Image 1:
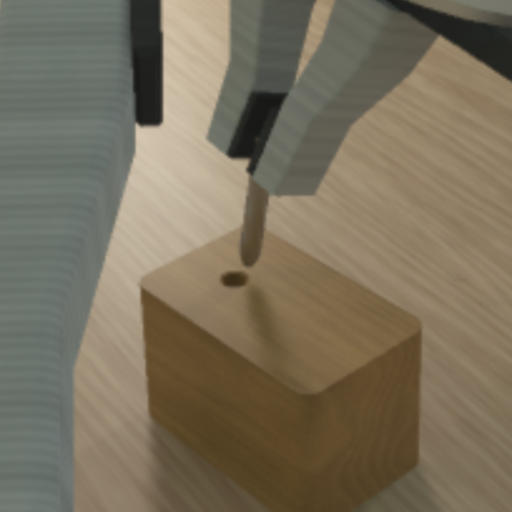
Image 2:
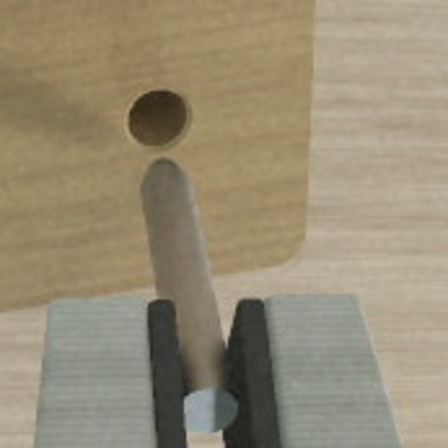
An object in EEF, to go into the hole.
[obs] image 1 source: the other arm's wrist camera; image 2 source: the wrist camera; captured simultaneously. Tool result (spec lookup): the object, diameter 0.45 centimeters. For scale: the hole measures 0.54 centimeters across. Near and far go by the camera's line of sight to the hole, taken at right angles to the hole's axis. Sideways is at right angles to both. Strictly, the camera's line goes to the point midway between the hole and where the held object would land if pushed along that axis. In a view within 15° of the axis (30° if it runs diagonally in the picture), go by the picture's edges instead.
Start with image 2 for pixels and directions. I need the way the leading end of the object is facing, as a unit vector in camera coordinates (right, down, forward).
[-0.05, -0.71, 0.70]

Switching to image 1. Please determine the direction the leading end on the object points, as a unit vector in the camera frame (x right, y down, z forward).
[-0.10, 0.88, 0.46]

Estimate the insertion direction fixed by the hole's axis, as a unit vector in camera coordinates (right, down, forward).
[0.04, 0.90, 0.43]

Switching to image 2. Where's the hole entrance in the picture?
[158, 120]

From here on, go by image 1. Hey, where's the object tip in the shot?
[248, 263]

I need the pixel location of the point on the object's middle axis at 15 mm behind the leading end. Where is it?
[256, 203]

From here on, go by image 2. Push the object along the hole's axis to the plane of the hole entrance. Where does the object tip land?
[156, 158]

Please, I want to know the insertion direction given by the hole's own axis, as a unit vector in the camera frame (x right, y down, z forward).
[-0.17, -0.64, 0.75]

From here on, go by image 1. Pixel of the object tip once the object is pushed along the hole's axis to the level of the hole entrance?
[248, 272]

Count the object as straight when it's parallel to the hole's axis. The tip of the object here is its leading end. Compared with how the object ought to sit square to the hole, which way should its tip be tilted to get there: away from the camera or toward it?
Toward it

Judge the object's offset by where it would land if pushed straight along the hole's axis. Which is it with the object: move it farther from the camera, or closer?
Move it closer to the camera, 2 mm.

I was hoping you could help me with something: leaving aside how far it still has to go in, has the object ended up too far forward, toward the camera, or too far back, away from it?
back

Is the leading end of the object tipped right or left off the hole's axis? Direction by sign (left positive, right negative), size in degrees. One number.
8

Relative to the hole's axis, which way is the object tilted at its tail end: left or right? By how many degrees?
right, 8°

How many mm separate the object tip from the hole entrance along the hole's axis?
2 mm

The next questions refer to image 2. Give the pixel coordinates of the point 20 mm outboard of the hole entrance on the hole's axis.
[215, 237]

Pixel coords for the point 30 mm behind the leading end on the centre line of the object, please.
[205, 400]

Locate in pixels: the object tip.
[162, 170]

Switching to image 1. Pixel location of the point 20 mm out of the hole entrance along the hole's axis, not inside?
[231, 195]

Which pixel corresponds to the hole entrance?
[234, 279]

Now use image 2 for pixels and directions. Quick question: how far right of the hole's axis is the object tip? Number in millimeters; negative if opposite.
-2

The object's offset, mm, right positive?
-2 mm
